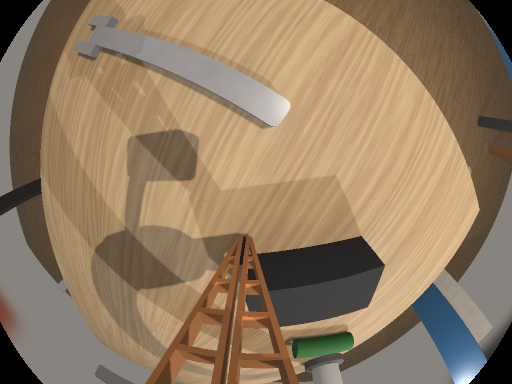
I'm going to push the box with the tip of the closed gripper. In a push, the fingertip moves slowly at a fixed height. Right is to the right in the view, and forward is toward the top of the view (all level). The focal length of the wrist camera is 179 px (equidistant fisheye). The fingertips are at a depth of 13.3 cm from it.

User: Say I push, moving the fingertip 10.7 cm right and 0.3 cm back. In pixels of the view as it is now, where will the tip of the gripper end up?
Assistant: (368, 237)

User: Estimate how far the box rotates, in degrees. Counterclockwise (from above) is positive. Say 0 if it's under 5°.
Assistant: 0

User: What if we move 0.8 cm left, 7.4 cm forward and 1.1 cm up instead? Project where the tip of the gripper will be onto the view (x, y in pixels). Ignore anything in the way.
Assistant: (227, 140)

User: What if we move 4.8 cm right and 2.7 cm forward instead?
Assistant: (310, 207)

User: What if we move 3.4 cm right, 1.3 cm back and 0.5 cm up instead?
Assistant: (288, 256)
